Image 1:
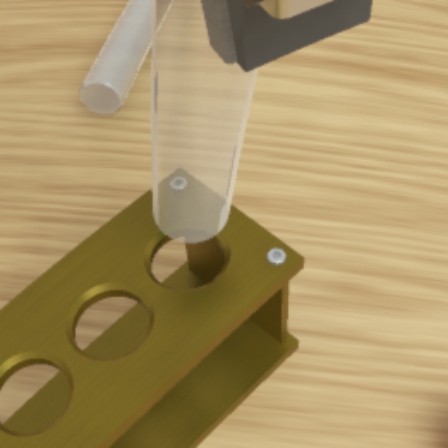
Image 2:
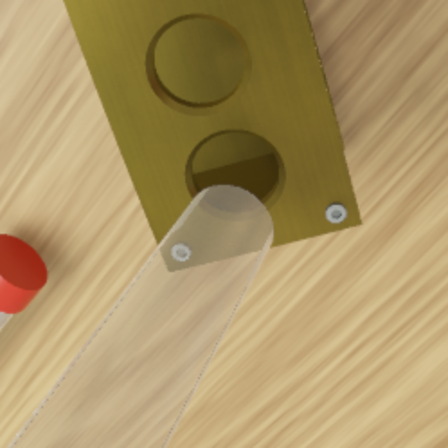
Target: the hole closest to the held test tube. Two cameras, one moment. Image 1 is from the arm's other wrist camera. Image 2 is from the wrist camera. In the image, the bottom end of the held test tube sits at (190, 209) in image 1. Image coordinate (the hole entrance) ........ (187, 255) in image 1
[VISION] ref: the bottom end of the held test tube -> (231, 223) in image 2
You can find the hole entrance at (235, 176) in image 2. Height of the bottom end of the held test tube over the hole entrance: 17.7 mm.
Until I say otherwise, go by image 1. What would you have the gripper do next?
Tilt the held test tube's rear end 5° left and 14° farther from the camera, pivoting on its tip. Move the held test tube 3 mm left and 1 mm closer to the camera. Then slide it straight in.
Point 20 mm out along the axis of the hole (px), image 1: (179, 208)
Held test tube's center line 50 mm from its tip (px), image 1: (201, 95)
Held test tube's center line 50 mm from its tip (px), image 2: (142, 365)
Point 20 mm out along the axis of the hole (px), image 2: (231, 217)
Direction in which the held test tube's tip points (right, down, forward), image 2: [0.27, -0.40, 0.88]
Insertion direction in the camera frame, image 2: [0.01, -0.41, 0.91]
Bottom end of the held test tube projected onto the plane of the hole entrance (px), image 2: (234, 187)
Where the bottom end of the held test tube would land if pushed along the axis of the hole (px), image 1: (196, 251)
